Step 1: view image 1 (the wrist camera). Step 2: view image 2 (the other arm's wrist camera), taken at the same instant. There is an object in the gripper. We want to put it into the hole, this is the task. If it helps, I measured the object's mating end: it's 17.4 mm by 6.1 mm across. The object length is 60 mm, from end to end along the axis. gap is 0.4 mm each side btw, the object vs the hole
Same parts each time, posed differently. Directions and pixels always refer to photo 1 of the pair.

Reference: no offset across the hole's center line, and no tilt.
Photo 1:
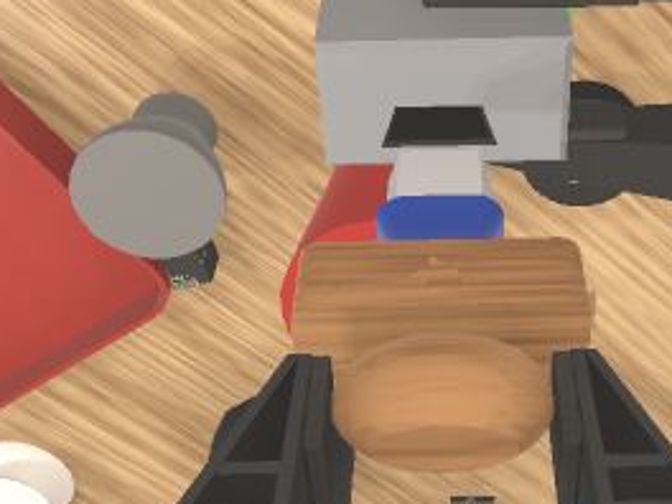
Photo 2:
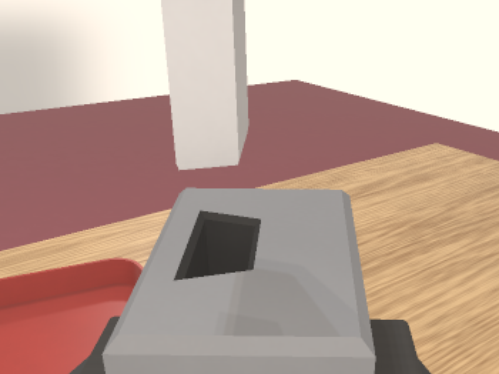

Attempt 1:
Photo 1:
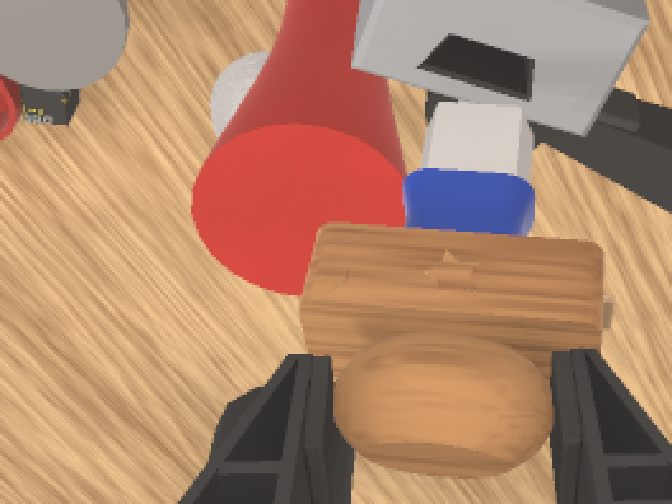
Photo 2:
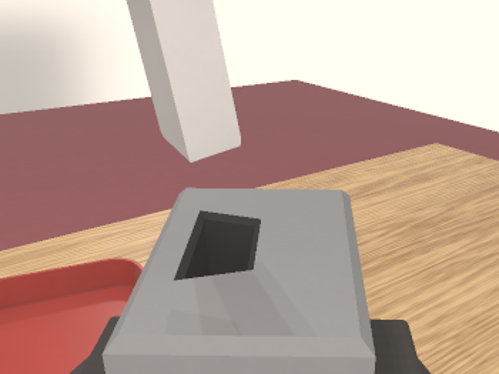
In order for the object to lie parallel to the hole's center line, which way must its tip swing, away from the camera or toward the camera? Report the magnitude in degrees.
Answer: away, 8°

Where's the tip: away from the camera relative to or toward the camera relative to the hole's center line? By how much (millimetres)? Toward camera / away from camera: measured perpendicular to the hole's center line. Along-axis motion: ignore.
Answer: away, 1.6 mm

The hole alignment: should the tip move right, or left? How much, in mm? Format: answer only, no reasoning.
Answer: right, 0.7 mm

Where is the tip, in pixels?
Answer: (480, 116)

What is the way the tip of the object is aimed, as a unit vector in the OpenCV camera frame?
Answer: [0.12, -0.75, 0.65]

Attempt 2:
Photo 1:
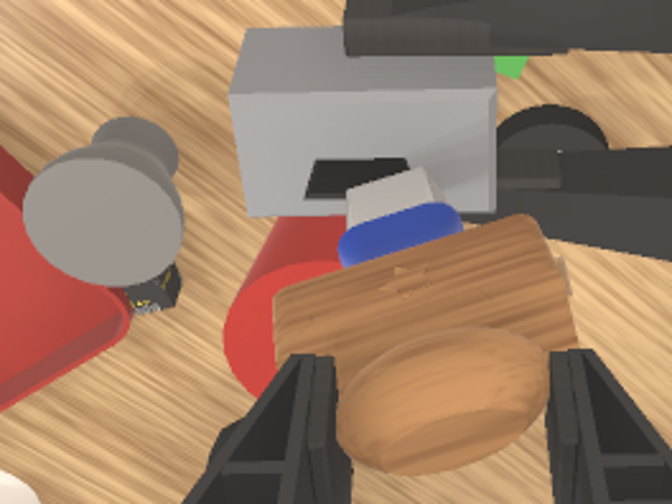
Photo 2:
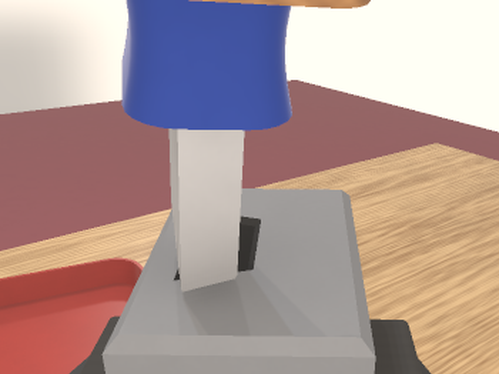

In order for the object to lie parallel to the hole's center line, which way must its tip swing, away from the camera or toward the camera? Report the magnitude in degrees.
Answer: toward, 7°

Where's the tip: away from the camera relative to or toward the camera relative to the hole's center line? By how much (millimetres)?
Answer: away, 1.2 mm

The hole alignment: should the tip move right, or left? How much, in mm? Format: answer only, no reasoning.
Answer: left, 4.8 mm

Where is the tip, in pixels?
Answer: (389, 191)

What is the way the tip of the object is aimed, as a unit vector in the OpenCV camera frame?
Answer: [-0.17, -0.51, 0.85]

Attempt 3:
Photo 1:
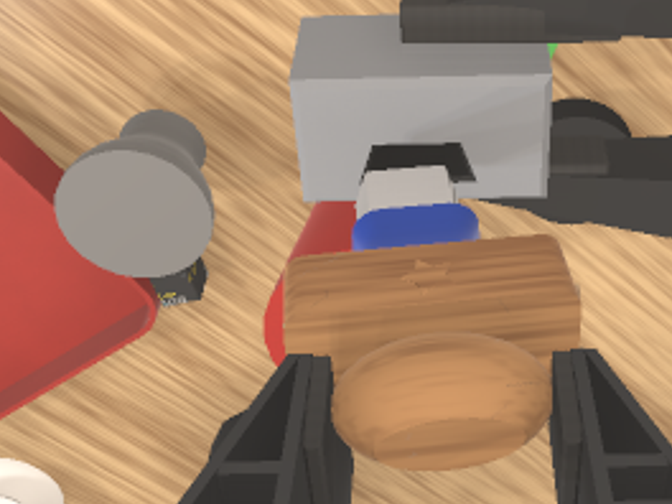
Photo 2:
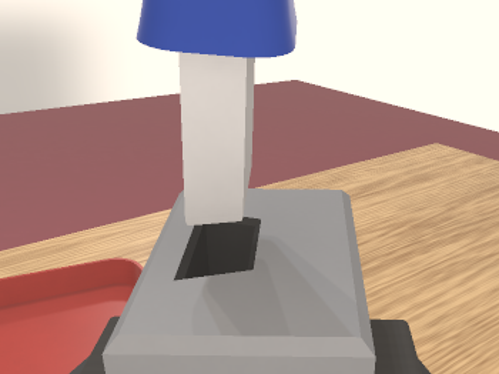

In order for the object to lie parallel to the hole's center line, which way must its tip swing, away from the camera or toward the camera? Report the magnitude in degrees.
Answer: toward, 4°

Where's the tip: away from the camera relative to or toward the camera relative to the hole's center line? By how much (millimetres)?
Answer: away, 0.1 mm

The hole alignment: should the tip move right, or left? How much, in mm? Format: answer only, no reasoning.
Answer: right, 1.9 mm

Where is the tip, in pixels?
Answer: (405, 182)

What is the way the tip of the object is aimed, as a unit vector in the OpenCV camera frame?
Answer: [-0.12, -0.54, 0.84]

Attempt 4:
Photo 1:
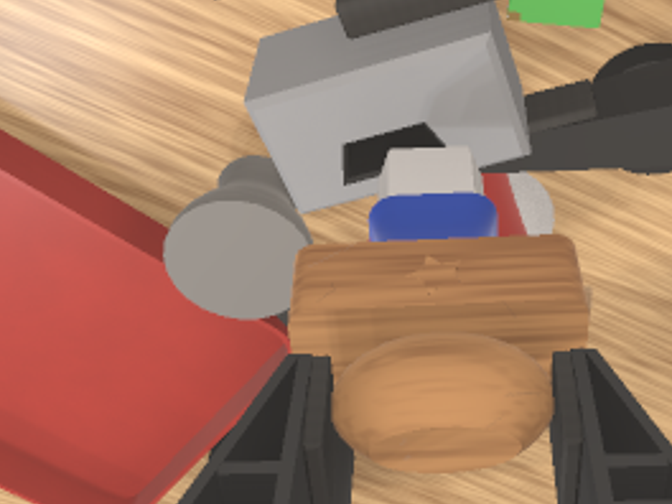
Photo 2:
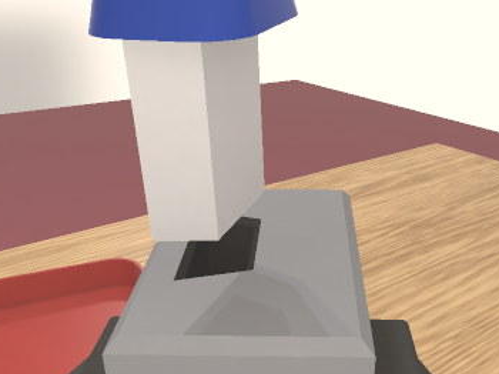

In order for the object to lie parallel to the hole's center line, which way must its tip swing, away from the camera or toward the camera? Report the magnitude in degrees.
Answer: away, 1°

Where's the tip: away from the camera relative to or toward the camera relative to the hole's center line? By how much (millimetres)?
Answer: toward, 2.9 mm

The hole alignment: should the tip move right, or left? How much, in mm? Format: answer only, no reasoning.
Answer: left, 6.5 mm

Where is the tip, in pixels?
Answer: (429, 161)

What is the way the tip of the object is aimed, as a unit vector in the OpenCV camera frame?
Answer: [-0.04, -0.61, 0.79]
